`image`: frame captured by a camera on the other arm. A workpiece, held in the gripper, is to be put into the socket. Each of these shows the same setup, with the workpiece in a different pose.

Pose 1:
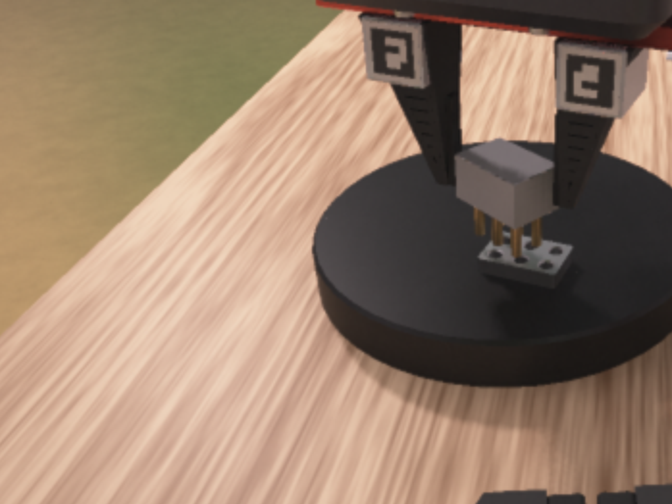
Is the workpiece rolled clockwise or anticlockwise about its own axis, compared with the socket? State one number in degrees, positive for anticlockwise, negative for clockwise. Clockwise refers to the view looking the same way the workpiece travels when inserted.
-26
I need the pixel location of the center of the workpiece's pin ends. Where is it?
[508, 238]

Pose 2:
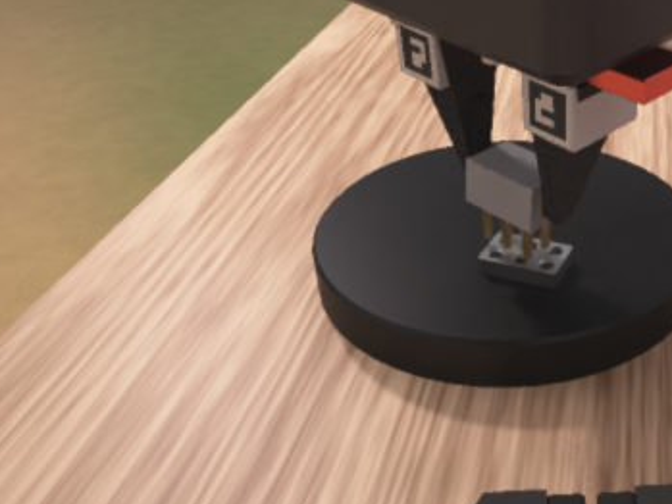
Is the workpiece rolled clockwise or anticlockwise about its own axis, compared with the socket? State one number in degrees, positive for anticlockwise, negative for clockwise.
-20
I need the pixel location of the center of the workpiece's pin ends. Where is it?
[515, 240]

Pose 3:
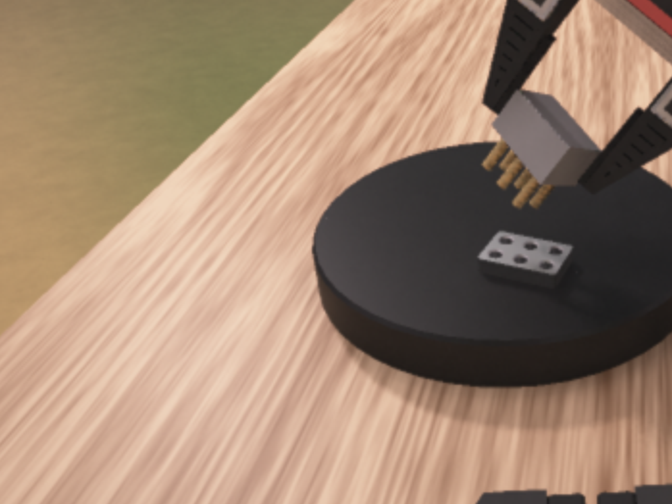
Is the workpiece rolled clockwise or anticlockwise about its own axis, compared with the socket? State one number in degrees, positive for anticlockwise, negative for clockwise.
-25
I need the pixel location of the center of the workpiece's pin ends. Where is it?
[510, 185]

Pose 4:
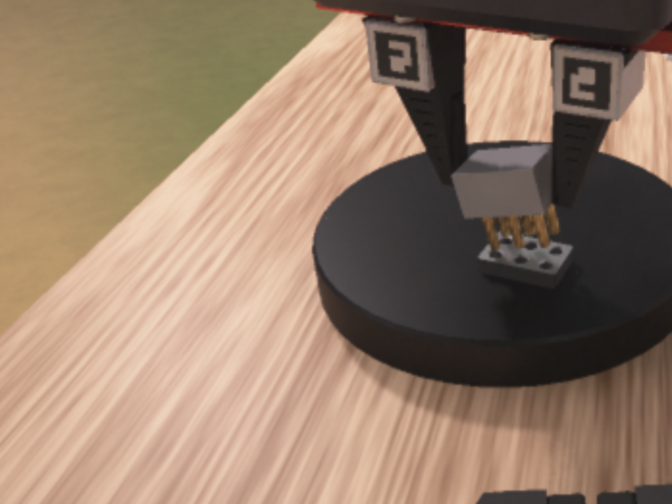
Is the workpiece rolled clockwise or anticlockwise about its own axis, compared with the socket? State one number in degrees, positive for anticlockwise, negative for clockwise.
0
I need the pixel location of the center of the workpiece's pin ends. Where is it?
[525, 239]

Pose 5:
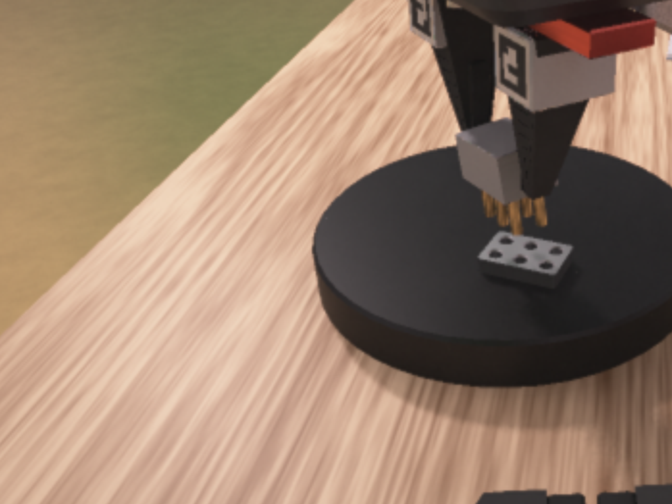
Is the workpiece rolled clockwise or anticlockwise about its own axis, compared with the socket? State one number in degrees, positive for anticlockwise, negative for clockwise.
-38
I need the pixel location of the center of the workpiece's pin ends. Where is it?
[515, 219]

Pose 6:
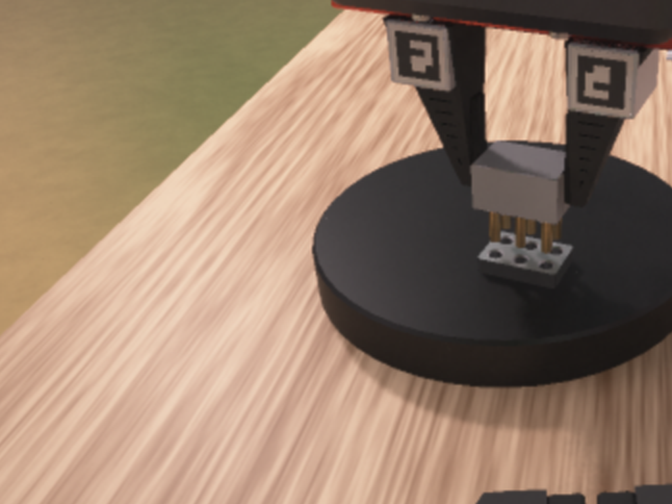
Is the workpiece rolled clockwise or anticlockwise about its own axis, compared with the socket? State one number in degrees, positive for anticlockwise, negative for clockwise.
0
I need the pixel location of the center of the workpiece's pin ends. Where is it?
[525, 238]

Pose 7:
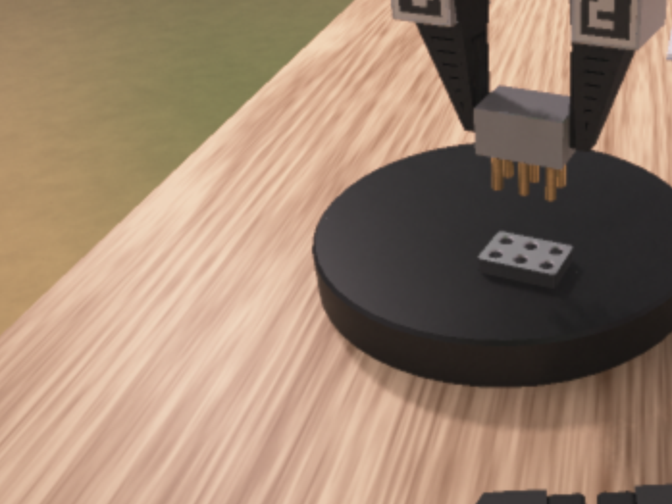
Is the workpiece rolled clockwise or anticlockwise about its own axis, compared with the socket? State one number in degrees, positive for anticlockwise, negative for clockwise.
1
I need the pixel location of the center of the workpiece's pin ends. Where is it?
[529, 186]

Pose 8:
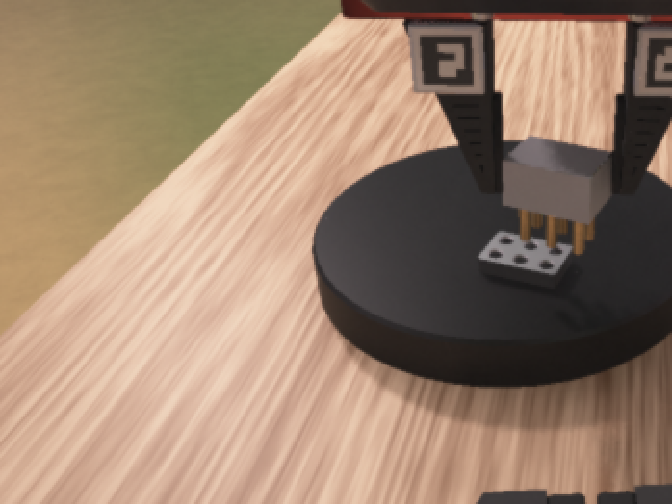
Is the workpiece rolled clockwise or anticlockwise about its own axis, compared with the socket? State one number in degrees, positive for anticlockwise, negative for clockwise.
-3
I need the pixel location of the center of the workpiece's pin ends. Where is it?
[557, 238]
